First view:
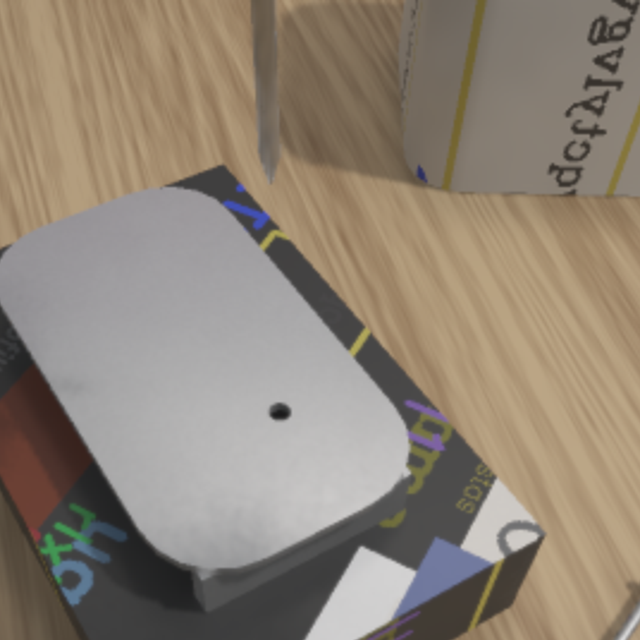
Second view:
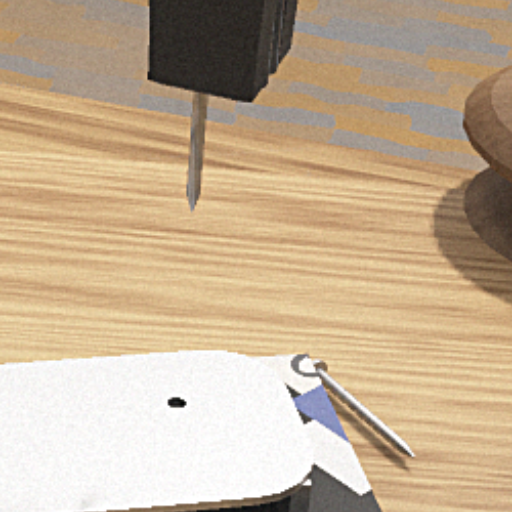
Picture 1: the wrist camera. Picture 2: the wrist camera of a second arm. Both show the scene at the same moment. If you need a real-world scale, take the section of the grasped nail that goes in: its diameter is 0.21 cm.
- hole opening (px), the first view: (279,411)
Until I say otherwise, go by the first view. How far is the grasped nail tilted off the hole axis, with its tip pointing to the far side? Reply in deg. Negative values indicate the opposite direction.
0
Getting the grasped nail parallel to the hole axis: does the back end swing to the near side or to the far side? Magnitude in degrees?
0°
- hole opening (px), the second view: (176,402)
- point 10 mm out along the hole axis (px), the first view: (280,359)
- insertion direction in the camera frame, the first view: [0.00, 0.51, 0.86]
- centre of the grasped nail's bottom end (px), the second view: (191,211)
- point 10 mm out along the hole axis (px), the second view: (181,349)
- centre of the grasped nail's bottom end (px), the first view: (270,183)
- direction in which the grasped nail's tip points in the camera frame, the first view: [0.03, 0.51, 0.86]
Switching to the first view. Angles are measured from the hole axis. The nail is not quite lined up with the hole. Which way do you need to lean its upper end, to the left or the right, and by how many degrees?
To the right, 2°
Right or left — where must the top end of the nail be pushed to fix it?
It must be pushed to the right.
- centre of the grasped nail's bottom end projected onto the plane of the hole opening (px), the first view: (270,412)
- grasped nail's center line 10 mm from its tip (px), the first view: (266,88)
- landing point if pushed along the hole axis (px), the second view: (174,407)
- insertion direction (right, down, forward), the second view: [-0.09, 0.87, 0.49]
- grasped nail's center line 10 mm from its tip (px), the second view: (196,153)
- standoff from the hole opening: 35.3 mm
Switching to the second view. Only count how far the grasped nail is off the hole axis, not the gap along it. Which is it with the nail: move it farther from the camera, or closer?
Move it farther from the camera, 1.2 mm.
